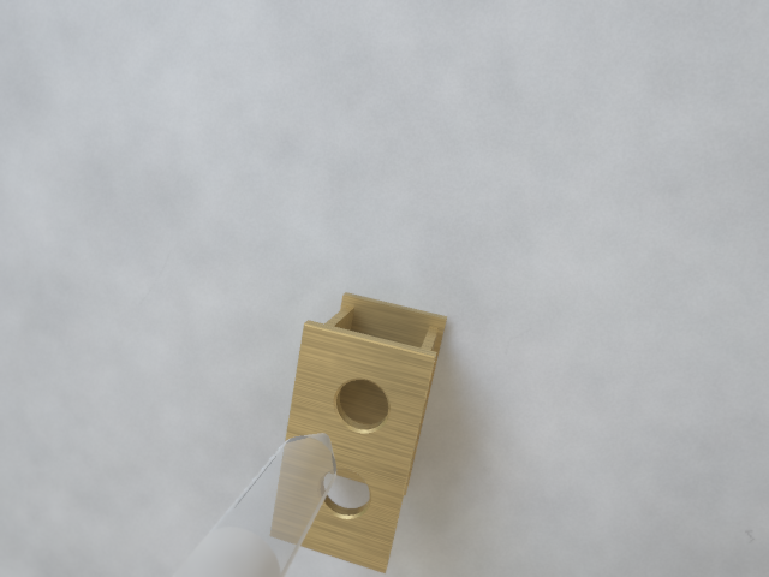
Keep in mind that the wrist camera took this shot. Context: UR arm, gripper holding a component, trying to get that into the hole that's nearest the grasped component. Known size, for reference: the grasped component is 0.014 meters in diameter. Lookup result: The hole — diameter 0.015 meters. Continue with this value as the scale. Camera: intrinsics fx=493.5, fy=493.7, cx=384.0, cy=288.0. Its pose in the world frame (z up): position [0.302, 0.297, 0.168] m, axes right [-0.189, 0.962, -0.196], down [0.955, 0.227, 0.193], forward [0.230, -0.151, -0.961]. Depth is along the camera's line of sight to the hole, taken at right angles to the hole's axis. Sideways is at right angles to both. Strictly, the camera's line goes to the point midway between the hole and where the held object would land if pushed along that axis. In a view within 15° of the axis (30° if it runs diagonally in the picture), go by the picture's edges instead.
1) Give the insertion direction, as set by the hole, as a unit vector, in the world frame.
[0.00, 0.00, -1.00]

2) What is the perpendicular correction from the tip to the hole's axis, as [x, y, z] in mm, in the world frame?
[-0.9, 4.4, 0.0]

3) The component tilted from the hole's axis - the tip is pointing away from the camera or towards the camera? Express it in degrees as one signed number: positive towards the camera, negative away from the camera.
-2.0

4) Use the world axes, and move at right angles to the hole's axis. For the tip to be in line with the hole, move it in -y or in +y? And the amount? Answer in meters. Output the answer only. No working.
+y, 0.0044 m

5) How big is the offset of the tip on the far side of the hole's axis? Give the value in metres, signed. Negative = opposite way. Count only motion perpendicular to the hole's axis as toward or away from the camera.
0.0023
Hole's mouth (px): (361, 406)
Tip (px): (323, 439)
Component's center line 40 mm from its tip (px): (248, 552)
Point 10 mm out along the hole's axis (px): (352, 422)

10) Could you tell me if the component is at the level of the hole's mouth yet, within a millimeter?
No
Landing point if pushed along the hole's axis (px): (345, 404)
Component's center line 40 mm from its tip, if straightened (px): (246, 559)
